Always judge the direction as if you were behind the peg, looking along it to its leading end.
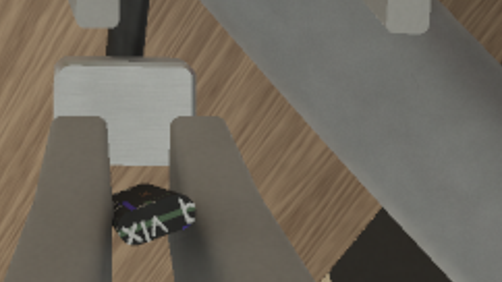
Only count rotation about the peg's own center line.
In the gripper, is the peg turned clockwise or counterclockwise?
counterclockwise
